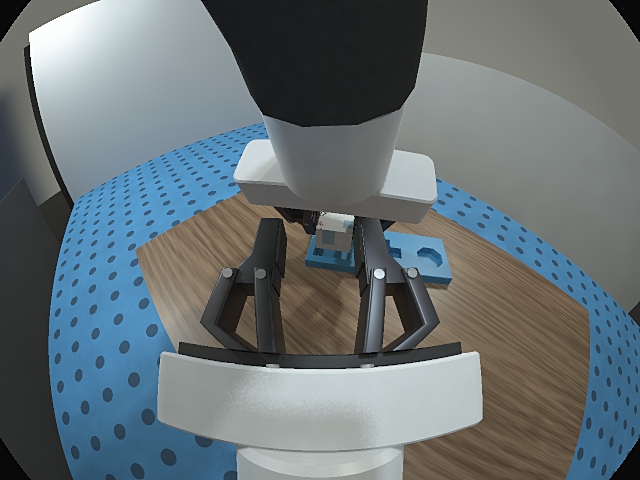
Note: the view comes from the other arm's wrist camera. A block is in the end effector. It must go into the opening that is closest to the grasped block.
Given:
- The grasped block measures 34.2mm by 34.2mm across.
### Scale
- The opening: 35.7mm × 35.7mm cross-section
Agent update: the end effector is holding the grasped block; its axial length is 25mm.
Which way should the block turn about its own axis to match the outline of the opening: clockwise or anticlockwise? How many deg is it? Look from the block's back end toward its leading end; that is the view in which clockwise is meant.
0°

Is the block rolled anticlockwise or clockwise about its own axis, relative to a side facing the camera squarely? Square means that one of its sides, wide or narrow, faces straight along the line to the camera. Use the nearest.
Clockwise

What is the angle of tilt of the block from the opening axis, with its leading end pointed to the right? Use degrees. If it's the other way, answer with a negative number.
0

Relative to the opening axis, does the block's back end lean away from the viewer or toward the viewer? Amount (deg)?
Toward, 1°
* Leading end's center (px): [334, 238]
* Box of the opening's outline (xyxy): [314, 231, 352, 258]
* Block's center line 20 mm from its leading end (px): [336, 223]
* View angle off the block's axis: 48°
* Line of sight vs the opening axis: 47°
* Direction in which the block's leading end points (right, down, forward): [-0.02, 0.73, 0.68]
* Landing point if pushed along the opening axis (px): [334, 244]
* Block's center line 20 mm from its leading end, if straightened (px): [336, 223]
